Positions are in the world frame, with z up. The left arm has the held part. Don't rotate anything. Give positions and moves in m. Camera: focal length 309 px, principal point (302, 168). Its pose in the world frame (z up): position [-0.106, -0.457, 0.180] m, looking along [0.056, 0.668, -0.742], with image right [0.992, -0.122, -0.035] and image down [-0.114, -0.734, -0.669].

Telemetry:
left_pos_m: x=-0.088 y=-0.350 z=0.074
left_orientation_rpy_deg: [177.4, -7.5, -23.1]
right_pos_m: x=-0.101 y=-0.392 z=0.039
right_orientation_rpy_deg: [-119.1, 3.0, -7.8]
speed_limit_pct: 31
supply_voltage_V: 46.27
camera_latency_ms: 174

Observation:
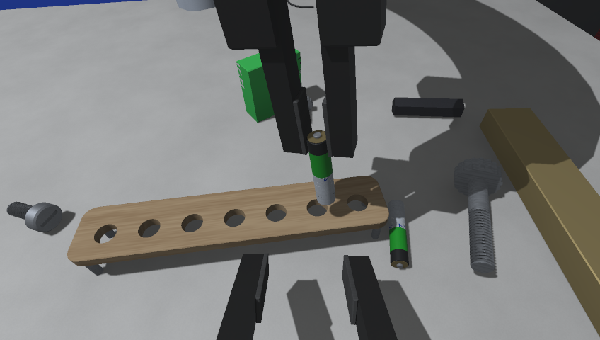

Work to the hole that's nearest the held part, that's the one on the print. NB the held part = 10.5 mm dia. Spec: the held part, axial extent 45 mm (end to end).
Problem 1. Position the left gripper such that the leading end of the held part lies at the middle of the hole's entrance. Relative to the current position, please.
x=-0.004 y=0.005 z=-0.015
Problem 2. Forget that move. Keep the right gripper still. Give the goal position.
x=-0.101 y=-0.392 z=0.039
